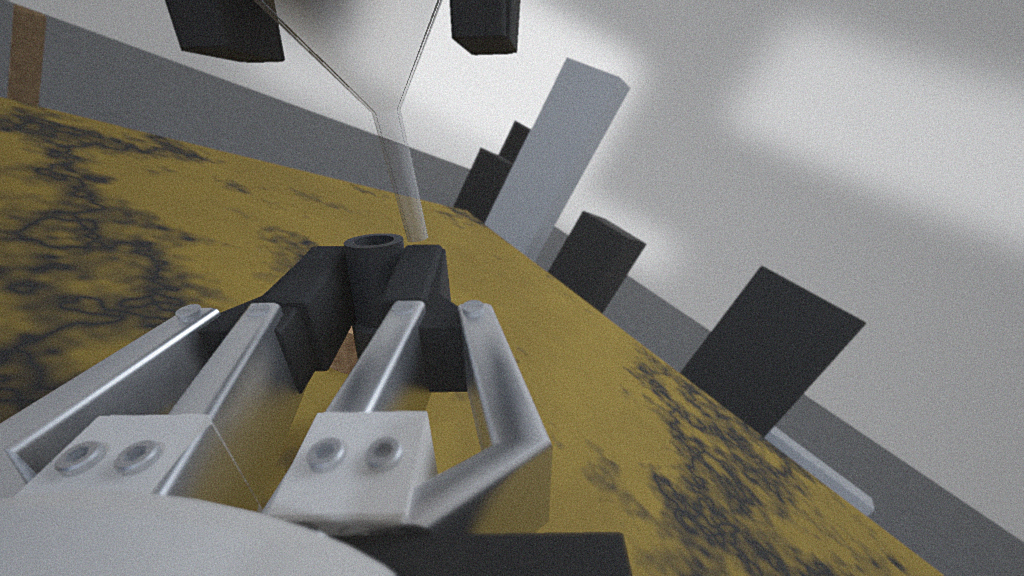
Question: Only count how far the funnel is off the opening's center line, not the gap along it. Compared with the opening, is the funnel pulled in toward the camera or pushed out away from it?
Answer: Pulled in

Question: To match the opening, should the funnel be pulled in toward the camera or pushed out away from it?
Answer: Pushed out

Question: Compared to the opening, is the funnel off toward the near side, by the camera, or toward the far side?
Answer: Toward the near side, 8.0 mm.

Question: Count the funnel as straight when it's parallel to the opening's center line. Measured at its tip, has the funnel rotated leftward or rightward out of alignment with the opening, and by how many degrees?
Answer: Rightward, 8°

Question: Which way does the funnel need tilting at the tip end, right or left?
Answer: Left

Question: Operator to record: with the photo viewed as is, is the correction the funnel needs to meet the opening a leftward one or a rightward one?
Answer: Leftward

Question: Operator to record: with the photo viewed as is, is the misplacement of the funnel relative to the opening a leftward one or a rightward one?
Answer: Rightward

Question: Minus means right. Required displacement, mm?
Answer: 11.7 mm
